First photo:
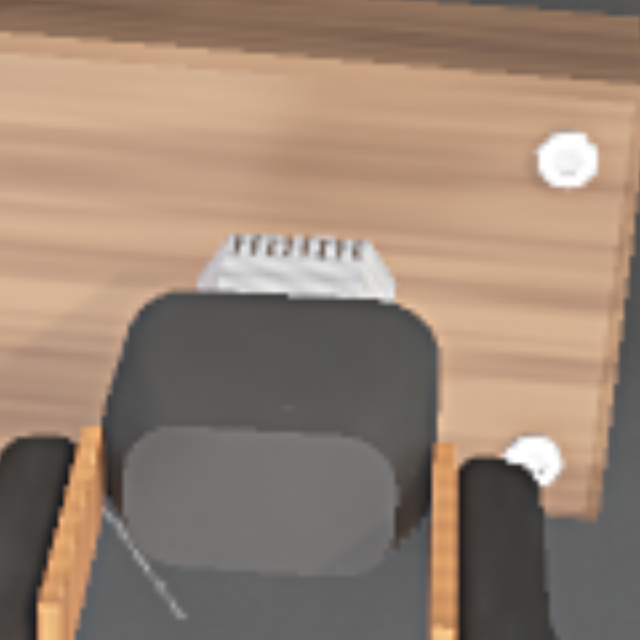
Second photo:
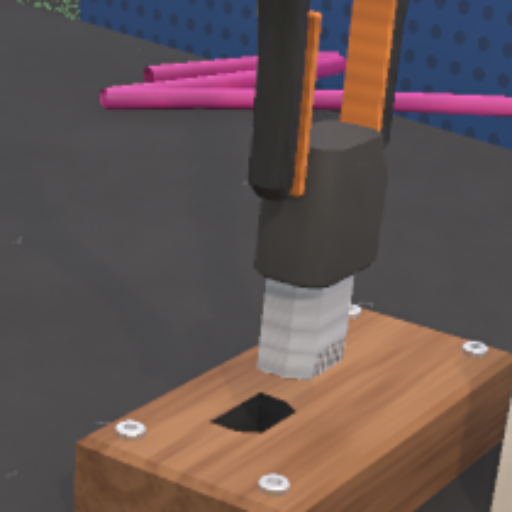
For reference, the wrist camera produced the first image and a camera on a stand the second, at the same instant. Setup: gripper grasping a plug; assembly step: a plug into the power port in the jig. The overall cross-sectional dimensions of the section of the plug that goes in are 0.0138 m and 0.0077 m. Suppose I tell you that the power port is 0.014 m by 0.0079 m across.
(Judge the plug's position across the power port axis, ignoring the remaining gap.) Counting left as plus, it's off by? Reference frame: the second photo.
-6 mm
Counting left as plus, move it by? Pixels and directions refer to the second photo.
6 mm
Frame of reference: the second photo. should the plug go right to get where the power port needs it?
no
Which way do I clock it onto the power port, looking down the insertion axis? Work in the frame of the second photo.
Clockwise
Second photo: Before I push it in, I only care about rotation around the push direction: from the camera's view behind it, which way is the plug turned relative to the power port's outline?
Counterclockwise
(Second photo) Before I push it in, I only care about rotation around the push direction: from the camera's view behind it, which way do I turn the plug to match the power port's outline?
Clockwise
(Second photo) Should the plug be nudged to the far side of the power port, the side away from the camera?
Yes
